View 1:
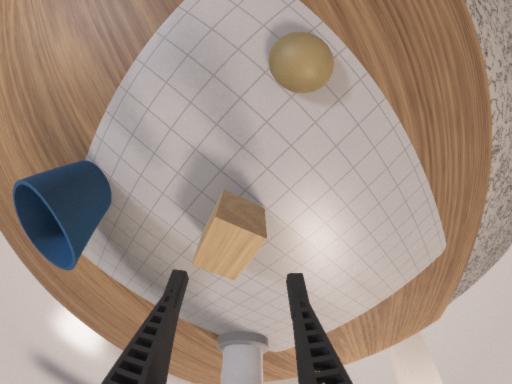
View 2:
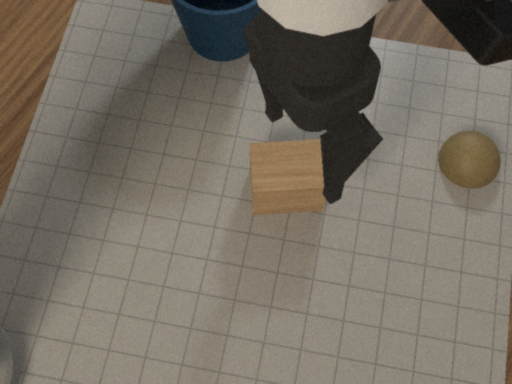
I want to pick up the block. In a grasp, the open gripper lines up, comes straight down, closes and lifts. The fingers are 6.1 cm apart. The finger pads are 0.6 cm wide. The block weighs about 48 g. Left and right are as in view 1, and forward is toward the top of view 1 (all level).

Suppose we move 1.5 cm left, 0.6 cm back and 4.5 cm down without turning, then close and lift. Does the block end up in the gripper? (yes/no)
yes
